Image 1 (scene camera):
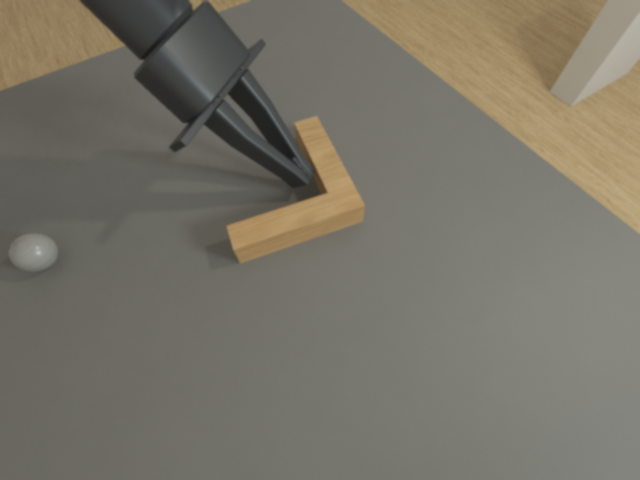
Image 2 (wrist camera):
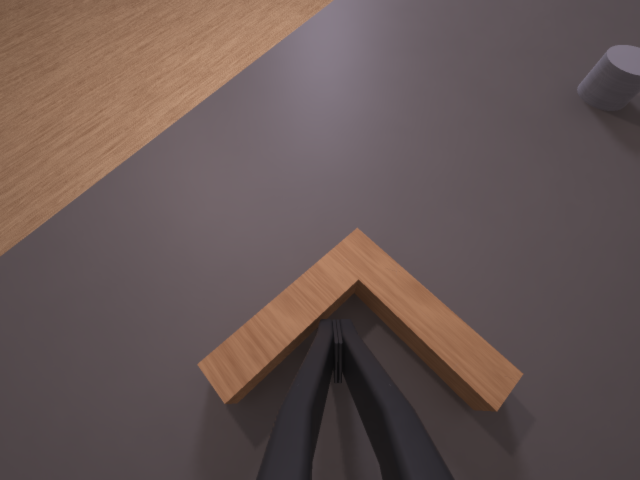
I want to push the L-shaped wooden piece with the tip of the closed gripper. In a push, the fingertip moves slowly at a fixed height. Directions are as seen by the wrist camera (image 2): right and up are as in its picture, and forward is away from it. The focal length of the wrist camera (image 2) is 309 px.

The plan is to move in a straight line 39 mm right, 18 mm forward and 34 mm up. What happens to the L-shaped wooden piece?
It slides along with almost no turn.

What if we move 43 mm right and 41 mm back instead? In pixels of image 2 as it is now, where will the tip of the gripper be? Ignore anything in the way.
(433, 365)

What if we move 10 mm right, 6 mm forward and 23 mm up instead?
(350, 296)

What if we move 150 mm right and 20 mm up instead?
(588, 303)
